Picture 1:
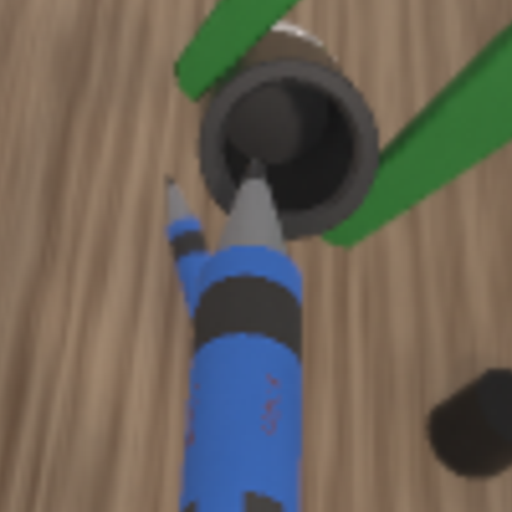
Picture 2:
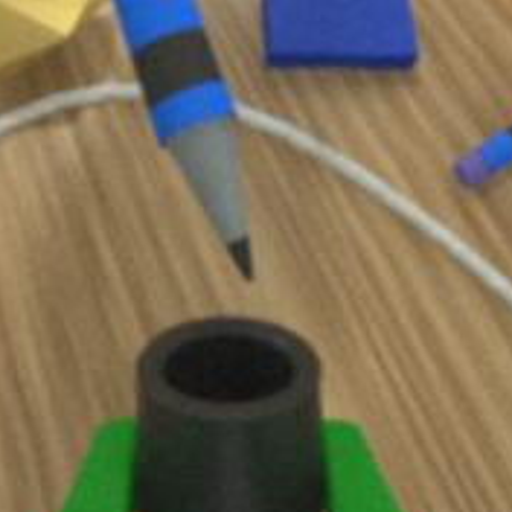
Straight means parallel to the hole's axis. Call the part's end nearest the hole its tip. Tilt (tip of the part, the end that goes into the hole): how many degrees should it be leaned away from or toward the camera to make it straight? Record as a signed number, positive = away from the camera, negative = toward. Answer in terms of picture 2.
27°

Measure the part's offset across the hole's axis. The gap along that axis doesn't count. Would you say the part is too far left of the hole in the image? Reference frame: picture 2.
No

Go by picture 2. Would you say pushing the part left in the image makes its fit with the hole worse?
No

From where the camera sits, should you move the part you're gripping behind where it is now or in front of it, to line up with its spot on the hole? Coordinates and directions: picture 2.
In front

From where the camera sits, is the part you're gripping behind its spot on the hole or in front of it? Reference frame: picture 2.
Behind

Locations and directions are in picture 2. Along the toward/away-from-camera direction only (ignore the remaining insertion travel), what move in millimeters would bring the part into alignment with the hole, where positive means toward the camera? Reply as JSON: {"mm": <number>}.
{"mm": 4}

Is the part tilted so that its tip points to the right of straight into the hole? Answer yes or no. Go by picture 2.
yes
